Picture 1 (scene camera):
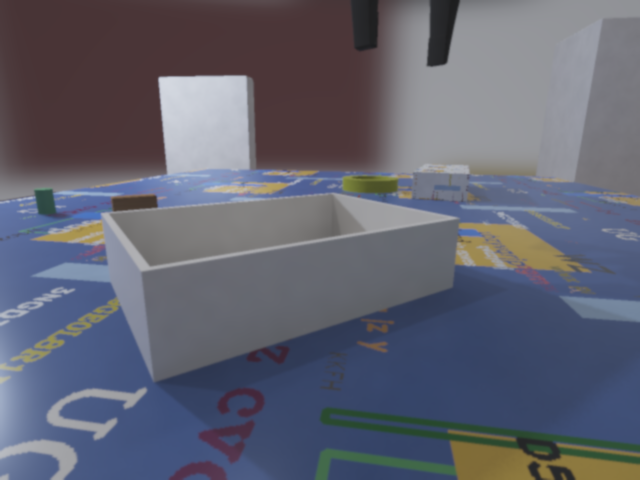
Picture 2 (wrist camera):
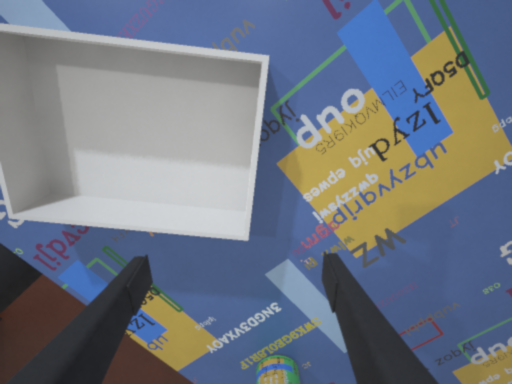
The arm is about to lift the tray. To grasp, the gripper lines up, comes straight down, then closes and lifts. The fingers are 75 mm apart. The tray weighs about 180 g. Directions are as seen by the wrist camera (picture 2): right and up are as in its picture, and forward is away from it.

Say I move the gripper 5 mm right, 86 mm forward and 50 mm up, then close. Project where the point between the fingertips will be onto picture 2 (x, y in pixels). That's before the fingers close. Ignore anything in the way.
(250, 168)

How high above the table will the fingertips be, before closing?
55 mm

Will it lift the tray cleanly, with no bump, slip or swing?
No.
